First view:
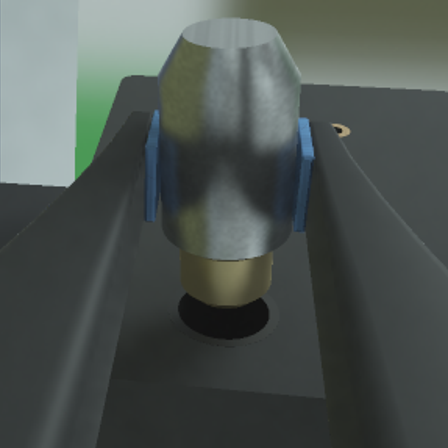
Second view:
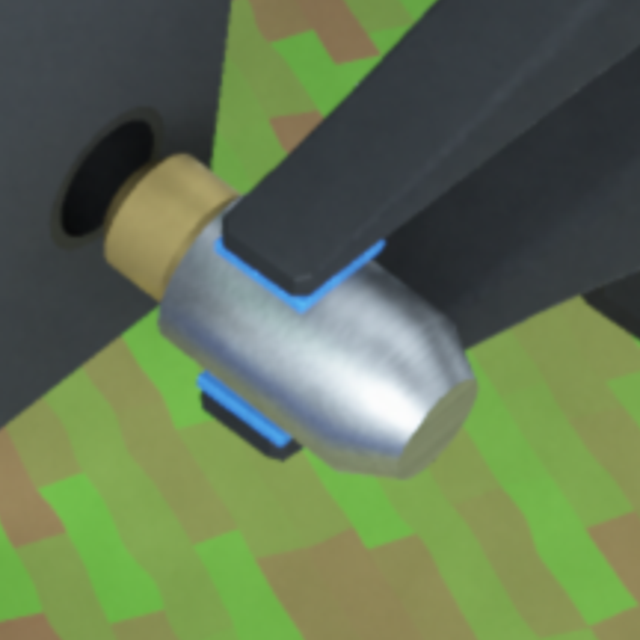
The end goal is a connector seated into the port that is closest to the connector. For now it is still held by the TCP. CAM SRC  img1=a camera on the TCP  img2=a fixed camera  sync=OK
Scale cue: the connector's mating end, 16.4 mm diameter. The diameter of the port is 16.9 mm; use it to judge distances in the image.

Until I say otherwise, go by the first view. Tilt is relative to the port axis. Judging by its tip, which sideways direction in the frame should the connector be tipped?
Left
